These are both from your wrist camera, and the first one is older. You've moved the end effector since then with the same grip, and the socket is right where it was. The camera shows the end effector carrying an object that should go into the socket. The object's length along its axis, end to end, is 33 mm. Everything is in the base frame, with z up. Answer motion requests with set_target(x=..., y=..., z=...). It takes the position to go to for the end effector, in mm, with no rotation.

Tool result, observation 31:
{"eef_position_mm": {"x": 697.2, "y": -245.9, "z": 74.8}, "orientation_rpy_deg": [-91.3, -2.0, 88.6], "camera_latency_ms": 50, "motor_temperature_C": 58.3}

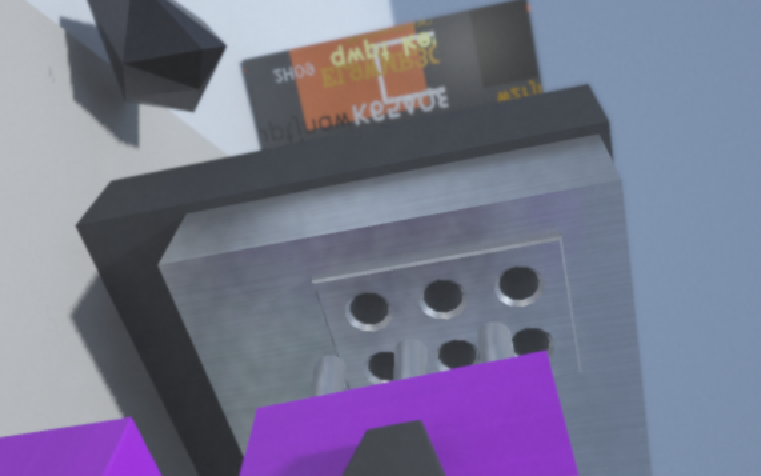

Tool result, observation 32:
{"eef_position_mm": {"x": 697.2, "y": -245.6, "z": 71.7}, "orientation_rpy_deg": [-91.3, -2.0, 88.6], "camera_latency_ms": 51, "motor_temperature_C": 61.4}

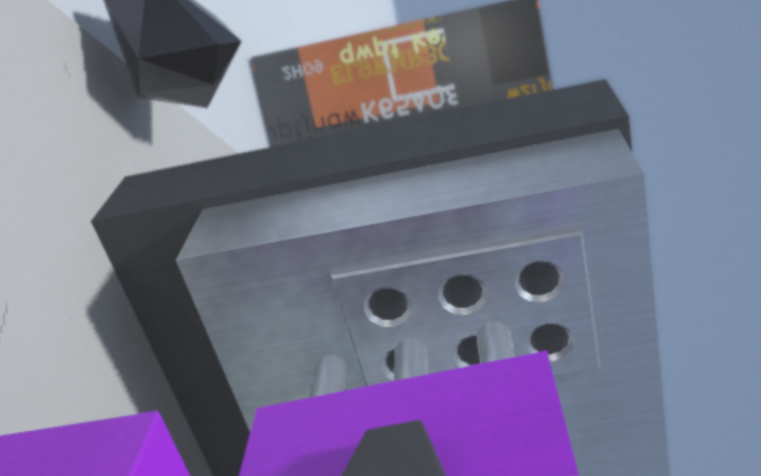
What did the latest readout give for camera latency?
51 ms
